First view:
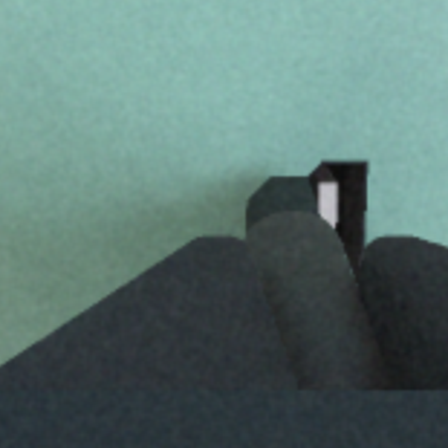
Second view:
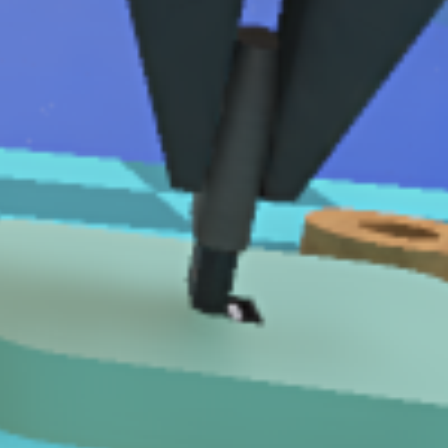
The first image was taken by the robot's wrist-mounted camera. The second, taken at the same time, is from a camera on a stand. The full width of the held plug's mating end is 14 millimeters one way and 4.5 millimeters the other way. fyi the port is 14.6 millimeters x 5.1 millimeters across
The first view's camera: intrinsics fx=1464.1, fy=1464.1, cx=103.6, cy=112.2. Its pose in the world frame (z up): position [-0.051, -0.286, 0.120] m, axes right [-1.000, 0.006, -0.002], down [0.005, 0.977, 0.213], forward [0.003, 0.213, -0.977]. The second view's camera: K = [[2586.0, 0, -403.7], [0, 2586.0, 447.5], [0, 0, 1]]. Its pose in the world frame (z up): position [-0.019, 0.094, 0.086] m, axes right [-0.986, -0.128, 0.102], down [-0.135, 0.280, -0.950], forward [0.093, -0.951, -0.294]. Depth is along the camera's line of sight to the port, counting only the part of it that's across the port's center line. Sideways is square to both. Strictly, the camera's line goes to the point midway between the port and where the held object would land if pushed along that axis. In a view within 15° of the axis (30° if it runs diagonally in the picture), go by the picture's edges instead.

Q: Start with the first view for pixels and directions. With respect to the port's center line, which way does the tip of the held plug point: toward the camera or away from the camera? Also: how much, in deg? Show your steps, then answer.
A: Tip at [273, 258]
10 mm back along its center line: [288, 320]
If it were straight, that would be at [289, 302]
The difference has a component of 16.6 px away from the camera
At about 13.42 px/mm, that's 16.6 / 13.42 = 1.2 mm
Its rear end leans asin(1.2 / 10) = 7° that way, so its tip points toward the camera
Answer: 7° toward
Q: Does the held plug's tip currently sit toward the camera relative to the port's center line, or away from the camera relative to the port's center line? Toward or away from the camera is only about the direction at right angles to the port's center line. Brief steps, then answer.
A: The first view: tip at [273, 258], port at [327, 255]
The second view: tip at [205, 296], port at [237, 308]
Let g be the gap along the axis, d the offset away from the first view's camera, and s the offset to the right in the first view
s ≈ -4.0 mm
In the first view it looks -1.5 mm out along the axis: 0.34 g + 0.94 d + 0.05 s = -1.5
In the second view it looks 0.9 mm out along the axis: 0.98 g - 0.18 d + 0.11 s = 0.9
Solving: g = 1.0 mm, d = -1.8 mm
Answer: toward
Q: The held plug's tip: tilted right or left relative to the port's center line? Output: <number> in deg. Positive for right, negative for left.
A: 3
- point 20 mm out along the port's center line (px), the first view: [373, 351]
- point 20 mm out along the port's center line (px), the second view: [263, 161]
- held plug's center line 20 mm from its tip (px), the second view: [233, 154]
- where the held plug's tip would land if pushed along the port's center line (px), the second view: [204, 304]
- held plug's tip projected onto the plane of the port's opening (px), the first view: [271, 254]
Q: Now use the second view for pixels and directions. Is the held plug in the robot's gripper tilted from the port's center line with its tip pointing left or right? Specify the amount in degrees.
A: 1° left
